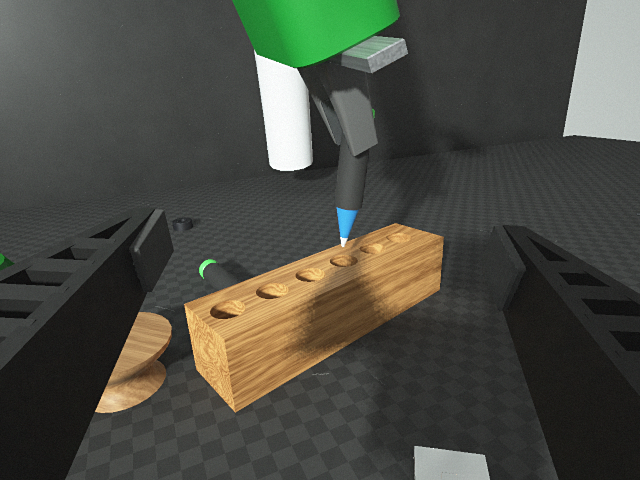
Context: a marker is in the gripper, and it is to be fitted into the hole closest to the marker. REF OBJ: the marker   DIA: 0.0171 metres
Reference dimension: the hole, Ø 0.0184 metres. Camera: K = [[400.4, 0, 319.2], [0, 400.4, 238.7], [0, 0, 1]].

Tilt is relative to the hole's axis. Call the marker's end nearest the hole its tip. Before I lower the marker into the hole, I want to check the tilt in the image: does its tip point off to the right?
No
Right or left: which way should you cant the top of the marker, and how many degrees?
Left, 7 degrees
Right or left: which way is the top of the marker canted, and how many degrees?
Right, 7 degrees
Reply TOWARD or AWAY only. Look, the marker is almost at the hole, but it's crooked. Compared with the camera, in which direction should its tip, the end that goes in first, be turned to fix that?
TOWARD
